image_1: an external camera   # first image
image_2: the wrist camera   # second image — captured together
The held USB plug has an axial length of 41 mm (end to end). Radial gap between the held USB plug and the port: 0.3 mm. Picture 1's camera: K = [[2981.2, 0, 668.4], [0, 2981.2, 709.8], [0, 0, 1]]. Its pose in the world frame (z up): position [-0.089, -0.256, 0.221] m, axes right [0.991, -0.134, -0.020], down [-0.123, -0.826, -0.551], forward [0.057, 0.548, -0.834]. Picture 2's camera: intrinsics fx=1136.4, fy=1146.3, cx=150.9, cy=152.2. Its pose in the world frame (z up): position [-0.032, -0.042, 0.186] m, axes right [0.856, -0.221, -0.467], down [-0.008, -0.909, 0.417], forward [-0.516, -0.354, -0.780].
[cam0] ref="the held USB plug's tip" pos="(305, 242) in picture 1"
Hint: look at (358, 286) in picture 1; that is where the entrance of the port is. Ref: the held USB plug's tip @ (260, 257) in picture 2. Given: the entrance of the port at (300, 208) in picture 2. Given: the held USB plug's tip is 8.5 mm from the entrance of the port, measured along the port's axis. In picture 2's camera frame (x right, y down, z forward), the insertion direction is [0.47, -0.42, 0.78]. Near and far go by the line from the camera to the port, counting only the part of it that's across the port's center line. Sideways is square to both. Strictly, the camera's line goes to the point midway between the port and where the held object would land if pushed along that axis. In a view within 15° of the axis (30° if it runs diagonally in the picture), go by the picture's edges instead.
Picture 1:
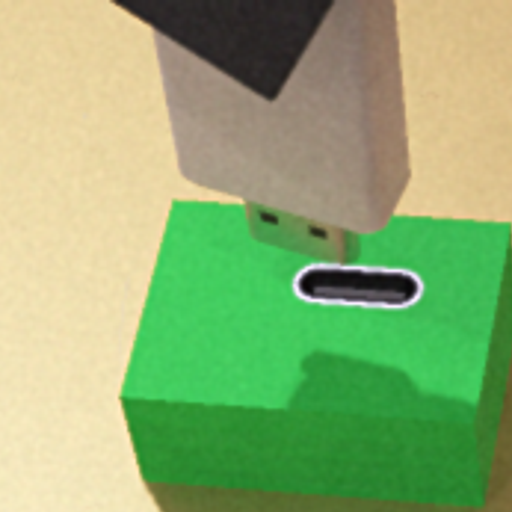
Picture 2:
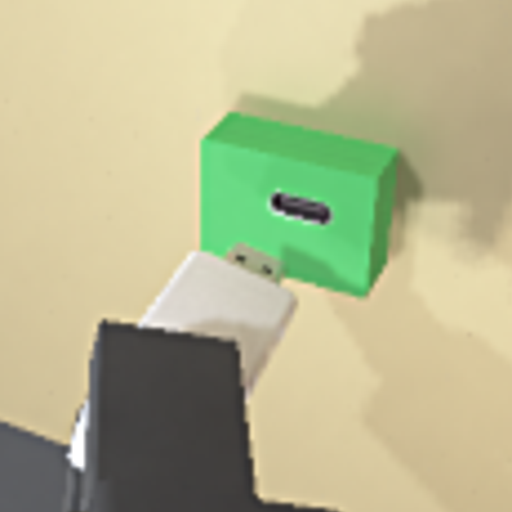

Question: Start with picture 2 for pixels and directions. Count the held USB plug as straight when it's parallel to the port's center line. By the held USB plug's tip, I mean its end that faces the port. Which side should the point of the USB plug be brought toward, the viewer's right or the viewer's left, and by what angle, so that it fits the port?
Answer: The viewer's right, 4°
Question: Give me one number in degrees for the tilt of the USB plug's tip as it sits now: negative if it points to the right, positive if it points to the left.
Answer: +4°
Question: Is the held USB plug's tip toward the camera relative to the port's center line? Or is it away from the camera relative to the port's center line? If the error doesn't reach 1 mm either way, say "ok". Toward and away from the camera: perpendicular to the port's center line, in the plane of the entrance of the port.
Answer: Away
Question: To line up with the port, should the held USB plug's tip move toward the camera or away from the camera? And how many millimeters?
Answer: Toward, 4.3 mm
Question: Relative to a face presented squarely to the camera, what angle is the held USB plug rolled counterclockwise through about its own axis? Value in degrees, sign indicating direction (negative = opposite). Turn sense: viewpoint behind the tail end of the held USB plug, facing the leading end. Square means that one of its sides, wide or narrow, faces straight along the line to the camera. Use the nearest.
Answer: 12
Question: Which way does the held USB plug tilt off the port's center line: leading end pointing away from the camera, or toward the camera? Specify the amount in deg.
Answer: Toward, 2°
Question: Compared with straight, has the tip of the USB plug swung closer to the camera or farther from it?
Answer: closer
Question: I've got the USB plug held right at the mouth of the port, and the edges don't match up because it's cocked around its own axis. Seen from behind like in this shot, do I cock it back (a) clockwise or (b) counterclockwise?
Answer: b
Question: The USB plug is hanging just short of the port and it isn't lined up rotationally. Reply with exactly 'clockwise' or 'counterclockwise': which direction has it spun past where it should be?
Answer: clockwise
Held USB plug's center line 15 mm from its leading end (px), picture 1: (284, 96)
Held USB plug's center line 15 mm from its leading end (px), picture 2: (217, 324)
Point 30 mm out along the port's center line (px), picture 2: (207, 326)
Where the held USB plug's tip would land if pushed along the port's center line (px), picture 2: (284, 227)
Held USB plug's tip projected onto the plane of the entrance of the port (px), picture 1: (319, 322)
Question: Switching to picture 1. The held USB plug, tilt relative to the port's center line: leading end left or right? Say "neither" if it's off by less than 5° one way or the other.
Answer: neither
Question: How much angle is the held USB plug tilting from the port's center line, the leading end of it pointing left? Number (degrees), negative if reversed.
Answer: 1
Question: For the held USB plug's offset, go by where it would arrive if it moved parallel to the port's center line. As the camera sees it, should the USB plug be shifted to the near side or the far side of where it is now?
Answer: the far side
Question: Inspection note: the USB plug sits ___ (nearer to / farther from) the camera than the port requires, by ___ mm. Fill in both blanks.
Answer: Nearer to, 2.9 mm
